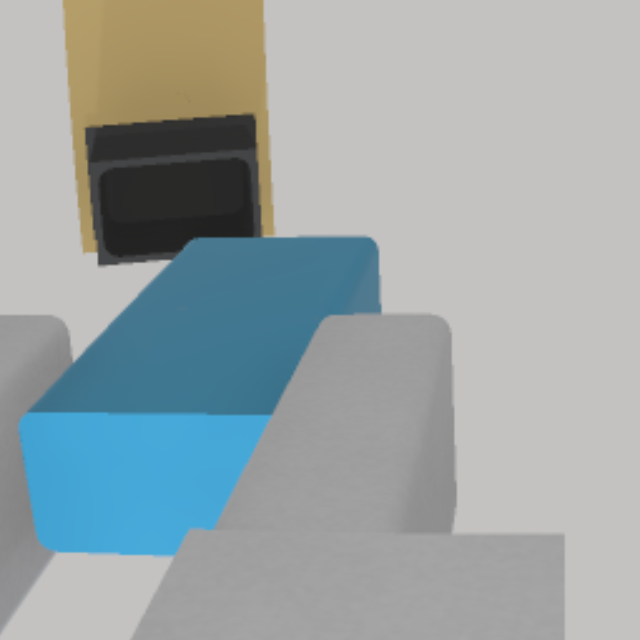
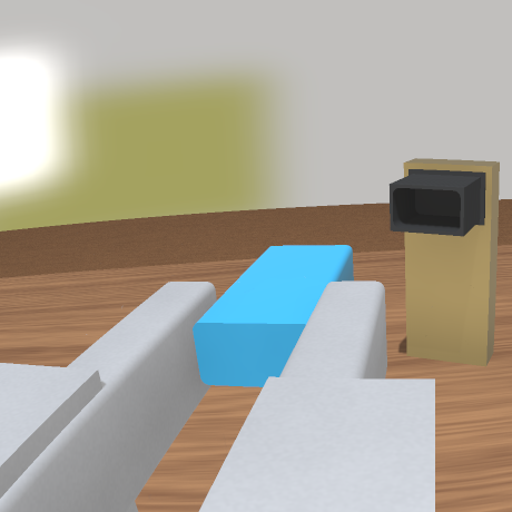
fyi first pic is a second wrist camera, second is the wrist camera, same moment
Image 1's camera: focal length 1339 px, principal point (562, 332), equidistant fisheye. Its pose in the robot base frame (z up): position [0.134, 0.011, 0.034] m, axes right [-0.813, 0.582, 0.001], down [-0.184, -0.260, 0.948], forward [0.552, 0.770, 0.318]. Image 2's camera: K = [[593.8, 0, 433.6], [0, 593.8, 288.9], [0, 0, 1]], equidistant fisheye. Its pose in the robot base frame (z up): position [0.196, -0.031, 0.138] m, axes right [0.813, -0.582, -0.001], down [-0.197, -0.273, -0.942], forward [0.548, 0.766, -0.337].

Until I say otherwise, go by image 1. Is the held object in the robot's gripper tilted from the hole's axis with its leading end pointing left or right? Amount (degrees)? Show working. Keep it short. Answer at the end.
Leading end at (283, 289)
50 mm back along its center line: (187, 438)
If it were straight, that would be at (335, 426)
The difference has a component of 147.4 px left
At about 9.93 px/mm, that's 147.4 / 9.93 = 14.8 mm
Its back end leans asin(14.8 / 50) = 17° that way, so its leading end points right
Answer: 17° right
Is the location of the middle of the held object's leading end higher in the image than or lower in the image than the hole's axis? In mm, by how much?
3.7 mm higher
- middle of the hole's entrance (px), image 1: (176, 207)
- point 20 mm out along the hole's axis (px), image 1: (179, 232)
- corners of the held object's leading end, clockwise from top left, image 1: (185, 238), (378, 236), (382, 340), (194, 340)
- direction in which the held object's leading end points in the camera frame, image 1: [0.00, -0.33, 0.94]
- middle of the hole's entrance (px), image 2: (426, 209)
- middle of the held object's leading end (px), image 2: (310, 268)
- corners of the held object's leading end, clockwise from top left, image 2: (266, 245), (352, 245), (354, 291), (270, 291)
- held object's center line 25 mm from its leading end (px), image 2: (292, 296)
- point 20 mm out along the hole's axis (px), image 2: (409, 220)
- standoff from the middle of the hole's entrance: 73.4 mm
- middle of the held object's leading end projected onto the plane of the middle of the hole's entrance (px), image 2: (396, 216)
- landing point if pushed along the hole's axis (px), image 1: (244, 182)
